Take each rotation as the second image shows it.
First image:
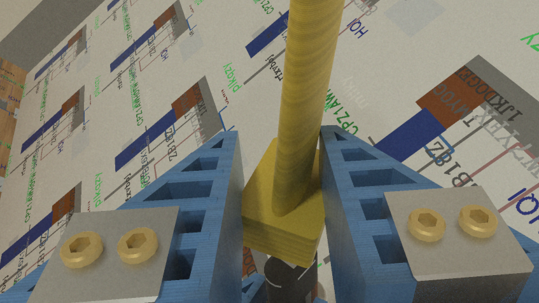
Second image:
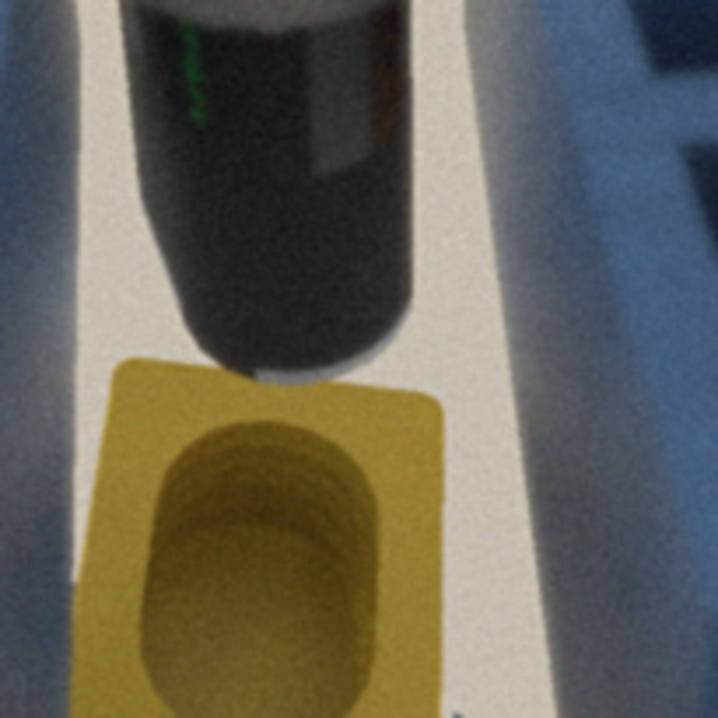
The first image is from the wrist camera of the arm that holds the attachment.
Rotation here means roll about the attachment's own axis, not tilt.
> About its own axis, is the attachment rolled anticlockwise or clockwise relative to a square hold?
anticlockwise
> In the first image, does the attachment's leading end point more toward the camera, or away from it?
away
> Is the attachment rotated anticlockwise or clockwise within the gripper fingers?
anticlockwise
